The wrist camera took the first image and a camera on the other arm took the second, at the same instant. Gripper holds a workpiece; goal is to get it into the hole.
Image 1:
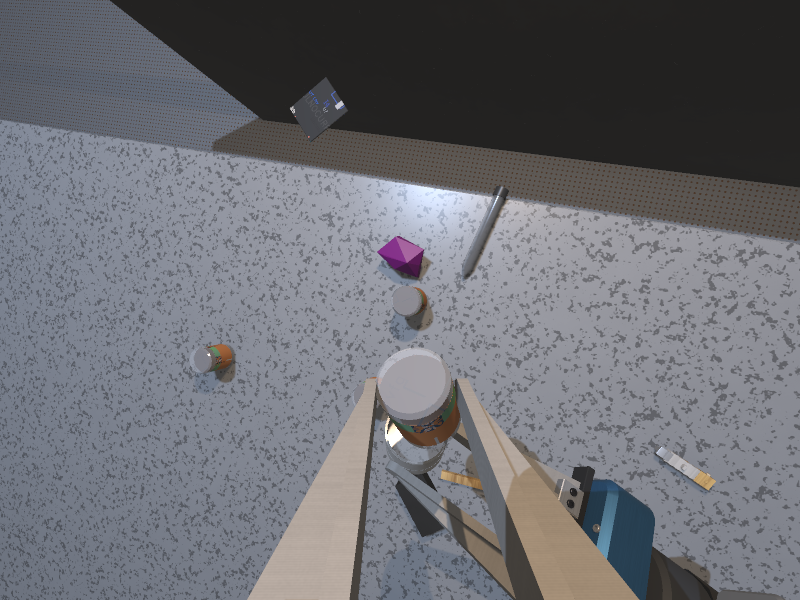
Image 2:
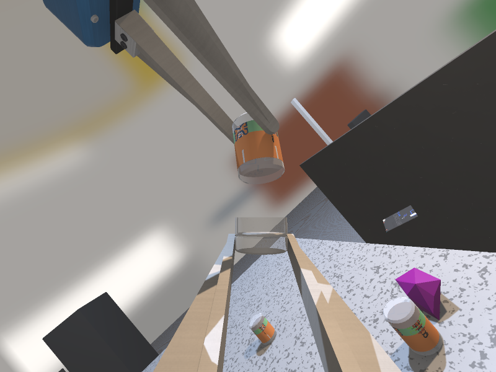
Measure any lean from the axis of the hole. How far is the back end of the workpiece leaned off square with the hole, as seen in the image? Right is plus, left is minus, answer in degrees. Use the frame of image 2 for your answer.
-8°
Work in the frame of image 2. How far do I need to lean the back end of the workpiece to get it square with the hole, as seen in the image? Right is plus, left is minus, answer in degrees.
8°
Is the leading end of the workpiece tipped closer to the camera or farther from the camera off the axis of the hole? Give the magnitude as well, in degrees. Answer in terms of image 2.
11 degrees closer
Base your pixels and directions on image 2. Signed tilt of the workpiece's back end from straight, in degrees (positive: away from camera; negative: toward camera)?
+11°
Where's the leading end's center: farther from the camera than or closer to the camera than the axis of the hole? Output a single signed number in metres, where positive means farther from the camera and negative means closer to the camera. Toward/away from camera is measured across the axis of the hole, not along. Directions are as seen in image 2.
-0.006
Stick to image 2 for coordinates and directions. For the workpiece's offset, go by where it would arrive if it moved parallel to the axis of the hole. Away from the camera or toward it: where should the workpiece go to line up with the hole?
Away from it
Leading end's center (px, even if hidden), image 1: [429, 416]
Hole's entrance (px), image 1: [416, 431]
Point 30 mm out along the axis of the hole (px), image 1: [419, 412]
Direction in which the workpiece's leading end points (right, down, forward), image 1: [0.23, 0.59, 0.77]
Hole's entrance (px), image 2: [260, 217]
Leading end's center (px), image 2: [261, 176]
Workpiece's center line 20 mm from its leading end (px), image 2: [258, 152]
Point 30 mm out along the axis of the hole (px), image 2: [260, 177]
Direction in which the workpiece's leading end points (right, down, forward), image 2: [0.13, 0.94, -0.33]
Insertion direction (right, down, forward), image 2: [0.00, 0.99, -0.13]
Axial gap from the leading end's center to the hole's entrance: 0.029 m
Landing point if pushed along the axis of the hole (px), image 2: [262, 217]
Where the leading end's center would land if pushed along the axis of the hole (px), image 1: [425, 435]
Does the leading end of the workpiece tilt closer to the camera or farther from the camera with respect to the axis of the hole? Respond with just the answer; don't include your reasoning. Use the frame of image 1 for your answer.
Farther
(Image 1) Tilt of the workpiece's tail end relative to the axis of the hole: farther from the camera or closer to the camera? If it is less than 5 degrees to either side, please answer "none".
none
